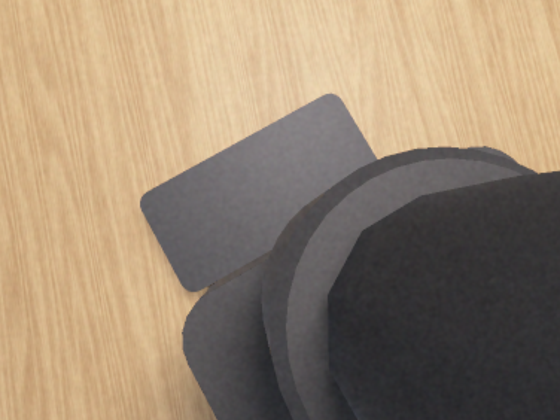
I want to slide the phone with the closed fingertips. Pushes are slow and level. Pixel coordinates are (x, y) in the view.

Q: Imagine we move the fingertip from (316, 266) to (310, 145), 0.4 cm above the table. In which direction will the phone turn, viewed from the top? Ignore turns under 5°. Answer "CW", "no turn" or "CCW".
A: CCW
